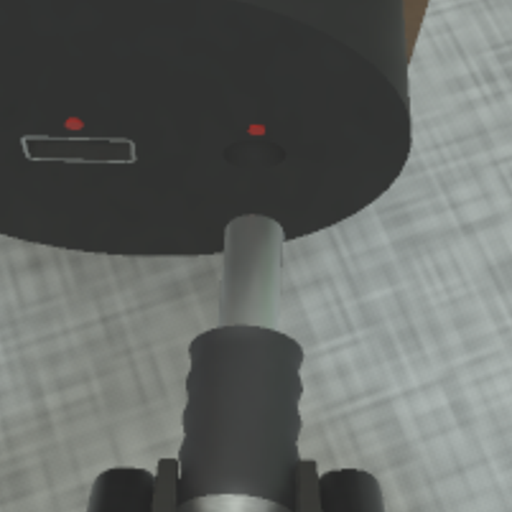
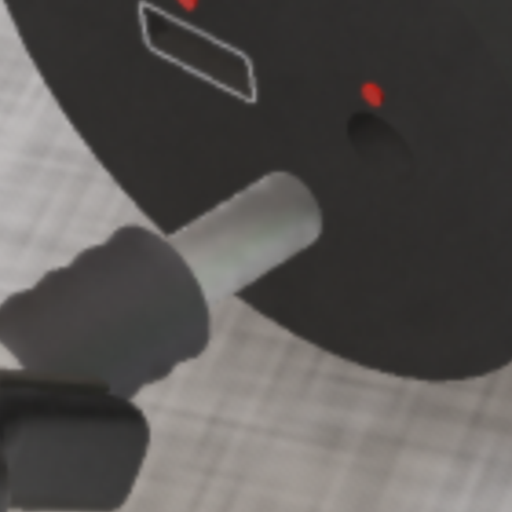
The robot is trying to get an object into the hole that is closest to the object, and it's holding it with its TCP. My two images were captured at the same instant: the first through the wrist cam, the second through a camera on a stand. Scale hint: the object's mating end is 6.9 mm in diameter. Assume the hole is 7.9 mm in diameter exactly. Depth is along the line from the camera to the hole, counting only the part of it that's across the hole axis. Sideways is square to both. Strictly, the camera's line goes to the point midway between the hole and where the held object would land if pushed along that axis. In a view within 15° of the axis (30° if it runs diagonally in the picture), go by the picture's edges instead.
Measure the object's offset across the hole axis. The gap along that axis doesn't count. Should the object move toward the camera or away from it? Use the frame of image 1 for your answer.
away

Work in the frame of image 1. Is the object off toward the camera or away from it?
toward

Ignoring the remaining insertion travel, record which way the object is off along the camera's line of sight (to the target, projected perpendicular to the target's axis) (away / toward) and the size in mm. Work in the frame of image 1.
Toward, 2.4 mm

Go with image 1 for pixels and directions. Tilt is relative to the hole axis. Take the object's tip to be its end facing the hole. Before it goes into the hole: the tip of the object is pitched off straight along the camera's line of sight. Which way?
Away from the lens

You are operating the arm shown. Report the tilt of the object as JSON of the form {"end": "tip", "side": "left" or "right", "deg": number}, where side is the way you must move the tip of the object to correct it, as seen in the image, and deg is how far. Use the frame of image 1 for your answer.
{"end": "tip", "side": "left", "deg": 2.7}

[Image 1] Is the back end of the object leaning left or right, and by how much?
Left, 2.7°

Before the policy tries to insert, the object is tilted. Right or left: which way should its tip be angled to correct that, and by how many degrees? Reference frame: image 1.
Left, 2.7 degrees
